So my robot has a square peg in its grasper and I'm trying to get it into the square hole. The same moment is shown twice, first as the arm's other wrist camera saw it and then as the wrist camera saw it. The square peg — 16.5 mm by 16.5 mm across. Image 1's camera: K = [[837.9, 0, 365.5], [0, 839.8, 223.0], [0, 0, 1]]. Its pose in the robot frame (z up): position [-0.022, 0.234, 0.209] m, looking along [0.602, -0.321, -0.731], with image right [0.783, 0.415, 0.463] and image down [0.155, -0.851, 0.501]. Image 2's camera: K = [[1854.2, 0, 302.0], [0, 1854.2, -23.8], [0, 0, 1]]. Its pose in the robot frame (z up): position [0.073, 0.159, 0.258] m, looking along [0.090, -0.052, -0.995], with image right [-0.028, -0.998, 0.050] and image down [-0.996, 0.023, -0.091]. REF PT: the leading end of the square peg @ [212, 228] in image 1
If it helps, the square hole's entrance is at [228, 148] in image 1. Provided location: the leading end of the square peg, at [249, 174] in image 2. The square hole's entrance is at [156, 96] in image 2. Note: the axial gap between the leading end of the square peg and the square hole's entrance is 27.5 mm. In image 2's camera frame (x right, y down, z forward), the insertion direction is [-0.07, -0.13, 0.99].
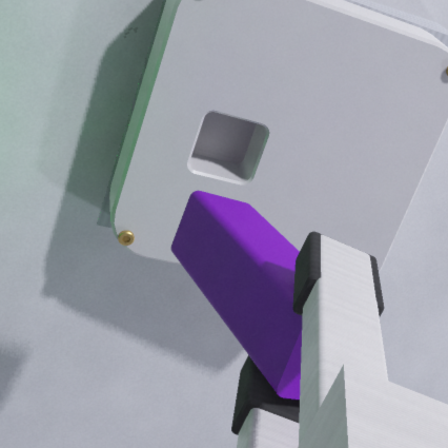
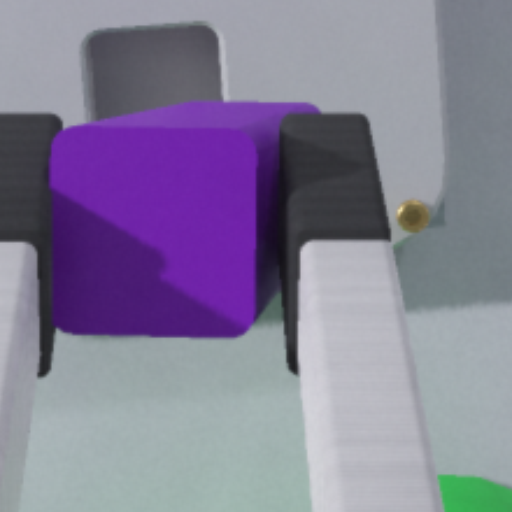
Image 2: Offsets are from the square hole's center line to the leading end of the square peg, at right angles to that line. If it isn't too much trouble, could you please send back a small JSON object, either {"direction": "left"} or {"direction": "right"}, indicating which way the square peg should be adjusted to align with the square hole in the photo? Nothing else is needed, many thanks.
{"direction": "left"}

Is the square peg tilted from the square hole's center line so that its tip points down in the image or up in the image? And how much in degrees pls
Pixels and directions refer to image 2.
9° down

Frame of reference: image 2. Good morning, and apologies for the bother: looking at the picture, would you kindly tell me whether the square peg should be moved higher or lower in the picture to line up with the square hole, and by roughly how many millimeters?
Higher, by 3.9 mm

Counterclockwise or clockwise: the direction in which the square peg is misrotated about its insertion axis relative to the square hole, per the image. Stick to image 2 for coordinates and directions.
clockwise

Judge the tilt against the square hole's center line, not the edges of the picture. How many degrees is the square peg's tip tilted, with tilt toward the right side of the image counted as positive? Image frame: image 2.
9°

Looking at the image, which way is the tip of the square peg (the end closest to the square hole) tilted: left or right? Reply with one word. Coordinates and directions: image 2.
right
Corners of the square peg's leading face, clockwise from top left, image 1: [192, 188], [254, 204], [230, 266], [168, 253]
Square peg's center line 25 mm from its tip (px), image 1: [250, 271]
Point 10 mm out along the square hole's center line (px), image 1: [234, 164]
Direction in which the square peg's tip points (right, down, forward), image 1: [-0.48, -0.36, 0.80]
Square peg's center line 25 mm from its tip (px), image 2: [219, 192]
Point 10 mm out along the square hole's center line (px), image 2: [155, 111]
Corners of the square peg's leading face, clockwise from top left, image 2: [178, 100], [323, 102], [321, 249], [176, 246]
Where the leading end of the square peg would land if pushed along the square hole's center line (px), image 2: [241, 124]
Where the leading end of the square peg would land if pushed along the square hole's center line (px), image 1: [199, 179]
